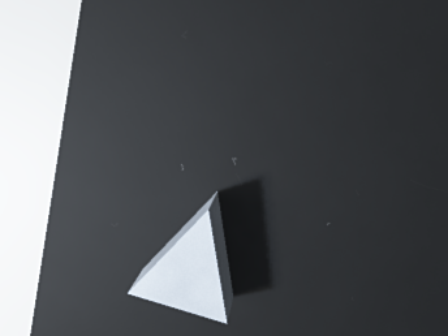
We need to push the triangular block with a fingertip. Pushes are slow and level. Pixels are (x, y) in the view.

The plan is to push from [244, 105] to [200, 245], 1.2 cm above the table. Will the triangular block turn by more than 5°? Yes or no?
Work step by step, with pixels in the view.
In the view, it goes mostly down.
The center of mass is at [192, 265].
The push's line passes through the center of mass.
Pushing down, through the center of mass, slides it with almost no turn.
Answer: No
